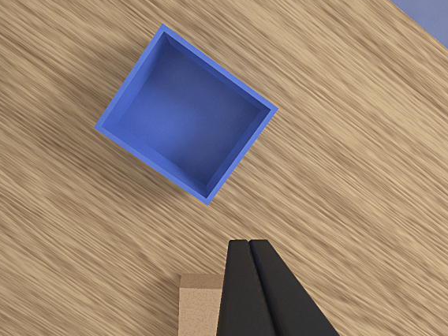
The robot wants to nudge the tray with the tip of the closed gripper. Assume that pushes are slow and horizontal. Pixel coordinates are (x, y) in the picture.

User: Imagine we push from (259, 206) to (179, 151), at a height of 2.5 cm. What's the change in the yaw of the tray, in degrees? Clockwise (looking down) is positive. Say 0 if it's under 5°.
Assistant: 24
